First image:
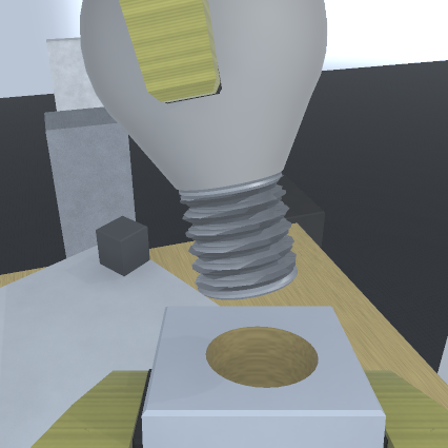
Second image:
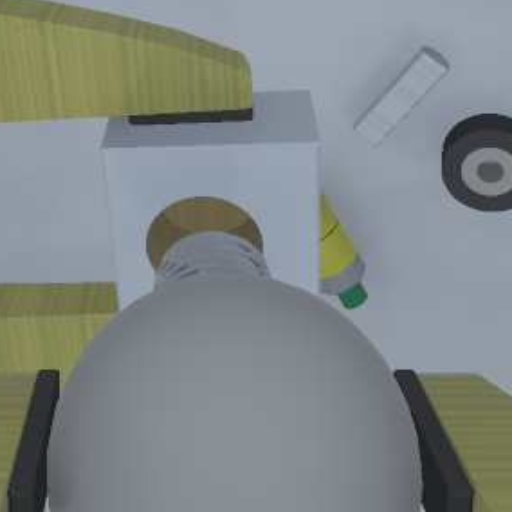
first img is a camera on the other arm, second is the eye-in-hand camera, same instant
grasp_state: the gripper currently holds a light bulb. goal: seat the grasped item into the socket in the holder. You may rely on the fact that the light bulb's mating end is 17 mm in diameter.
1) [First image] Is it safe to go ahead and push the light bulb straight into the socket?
Not yet. Swing the light bulb's rear end 11° right and 4° towards the camera, pivoting on its leading end. Shift the light bulb 2.5 mm right and 1.4 mm towards the camera. Then guide it straight in.
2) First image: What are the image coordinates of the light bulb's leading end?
[247, 281]
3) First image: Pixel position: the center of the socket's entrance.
[261, 353]
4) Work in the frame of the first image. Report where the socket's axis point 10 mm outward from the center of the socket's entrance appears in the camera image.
[262, 297]
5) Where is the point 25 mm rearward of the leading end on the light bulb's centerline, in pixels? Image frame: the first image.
[220, 127]
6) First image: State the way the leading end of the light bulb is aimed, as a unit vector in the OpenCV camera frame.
[0.18, 0.97, 0.15]
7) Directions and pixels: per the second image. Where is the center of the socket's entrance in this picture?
[204, 246]
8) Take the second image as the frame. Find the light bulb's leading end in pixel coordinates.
[211, 282]
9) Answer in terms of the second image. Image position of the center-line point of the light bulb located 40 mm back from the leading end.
[232, 471]
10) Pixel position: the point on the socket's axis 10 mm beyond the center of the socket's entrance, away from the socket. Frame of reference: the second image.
[202, 286]
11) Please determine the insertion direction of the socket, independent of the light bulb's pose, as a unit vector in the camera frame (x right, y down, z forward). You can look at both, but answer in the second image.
[0.07, -0.40, 0.91]
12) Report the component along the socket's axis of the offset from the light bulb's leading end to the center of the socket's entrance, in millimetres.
12.1 mm
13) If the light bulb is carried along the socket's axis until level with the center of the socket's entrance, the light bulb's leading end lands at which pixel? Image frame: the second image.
[213, 234]
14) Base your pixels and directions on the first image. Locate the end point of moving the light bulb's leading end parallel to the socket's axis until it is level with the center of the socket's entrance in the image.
[246, 348]
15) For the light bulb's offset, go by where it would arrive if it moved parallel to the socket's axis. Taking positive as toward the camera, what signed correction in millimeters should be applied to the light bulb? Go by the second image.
-2.5 mm
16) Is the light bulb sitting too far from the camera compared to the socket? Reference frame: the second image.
No
